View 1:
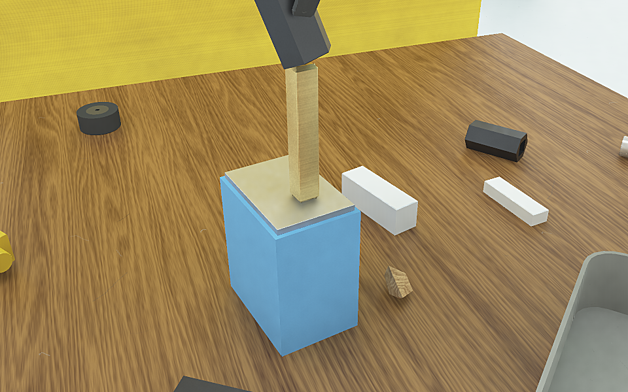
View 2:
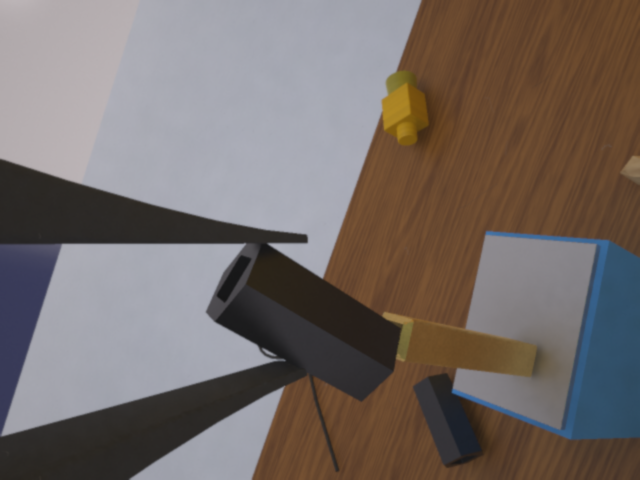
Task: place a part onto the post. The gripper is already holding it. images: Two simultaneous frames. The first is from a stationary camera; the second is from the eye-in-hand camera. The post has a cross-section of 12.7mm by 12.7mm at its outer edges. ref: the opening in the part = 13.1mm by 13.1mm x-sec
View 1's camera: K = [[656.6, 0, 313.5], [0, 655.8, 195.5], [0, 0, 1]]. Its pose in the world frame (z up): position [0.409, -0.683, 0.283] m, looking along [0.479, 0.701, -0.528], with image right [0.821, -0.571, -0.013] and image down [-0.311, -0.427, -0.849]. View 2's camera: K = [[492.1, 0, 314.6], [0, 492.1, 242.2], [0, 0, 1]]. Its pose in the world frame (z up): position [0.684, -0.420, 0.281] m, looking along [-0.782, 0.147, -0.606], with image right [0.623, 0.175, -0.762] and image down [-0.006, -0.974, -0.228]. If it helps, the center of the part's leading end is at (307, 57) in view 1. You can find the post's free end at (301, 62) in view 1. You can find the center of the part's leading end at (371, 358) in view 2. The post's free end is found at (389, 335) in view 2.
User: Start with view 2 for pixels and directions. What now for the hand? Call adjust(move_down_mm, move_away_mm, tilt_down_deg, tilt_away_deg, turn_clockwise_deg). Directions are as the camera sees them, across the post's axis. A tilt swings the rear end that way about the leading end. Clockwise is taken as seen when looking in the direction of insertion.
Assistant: adjust(-7.7, -1.6, 19, -13, -4)
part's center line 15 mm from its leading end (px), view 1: (295, 28)
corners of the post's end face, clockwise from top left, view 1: (287, 61), (305, 57), (315, 63), (297, 67)
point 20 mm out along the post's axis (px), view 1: (300, 23)
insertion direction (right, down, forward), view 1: [0.01, 0.85, 0.53]
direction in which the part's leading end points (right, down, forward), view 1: [0.38, 0.85, 0.37]
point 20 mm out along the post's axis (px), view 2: (341, 326)
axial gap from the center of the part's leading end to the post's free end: 0.005 m
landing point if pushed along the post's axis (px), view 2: (382, 360)
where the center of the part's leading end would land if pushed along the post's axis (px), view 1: (308, 67)
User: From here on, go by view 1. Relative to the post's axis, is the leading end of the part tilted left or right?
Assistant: right
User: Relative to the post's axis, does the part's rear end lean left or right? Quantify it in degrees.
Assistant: 21.2° left
